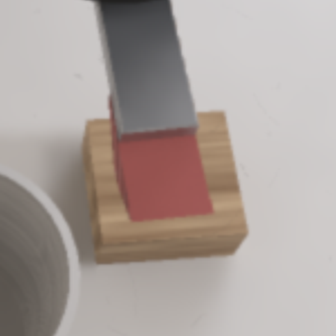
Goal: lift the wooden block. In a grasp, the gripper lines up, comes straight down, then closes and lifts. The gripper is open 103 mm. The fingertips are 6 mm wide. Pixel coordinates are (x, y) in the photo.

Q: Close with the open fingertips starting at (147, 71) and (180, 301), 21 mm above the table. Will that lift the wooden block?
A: Yes.
